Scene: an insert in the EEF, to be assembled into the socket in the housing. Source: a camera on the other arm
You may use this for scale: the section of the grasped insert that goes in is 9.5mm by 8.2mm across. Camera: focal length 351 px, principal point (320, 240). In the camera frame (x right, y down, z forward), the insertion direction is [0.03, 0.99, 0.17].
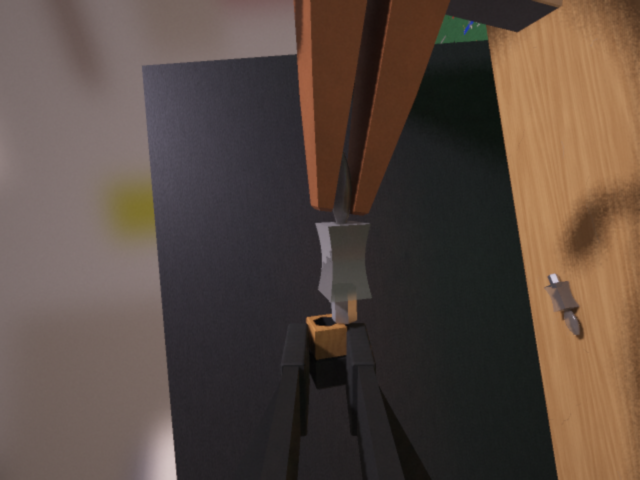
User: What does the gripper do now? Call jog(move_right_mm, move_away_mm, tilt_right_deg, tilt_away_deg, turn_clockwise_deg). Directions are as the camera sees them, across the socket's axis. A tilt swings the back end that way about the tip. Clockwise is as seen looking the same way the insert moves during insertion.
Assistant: jog(-7.0, -0.2, 1, -3, -1)

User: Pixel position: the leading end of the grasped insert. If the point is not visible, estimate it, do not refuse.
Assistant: (344, 319)

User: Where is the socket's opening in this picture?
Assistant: (325, 321)

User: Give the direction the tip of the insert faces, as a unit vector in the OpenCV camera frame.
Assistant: [0.04, 0.99, 0.12]

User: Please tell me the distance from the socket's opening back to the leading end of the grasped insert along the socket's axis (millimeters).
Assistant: 0.4 mm

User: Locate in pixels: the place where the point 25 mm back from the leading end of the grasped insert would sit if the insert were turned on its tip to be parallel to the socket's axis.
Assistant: (343, 254)

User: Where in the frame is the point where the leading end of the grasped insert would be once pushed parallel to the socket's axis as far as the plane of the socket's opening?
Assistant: (344, 320)
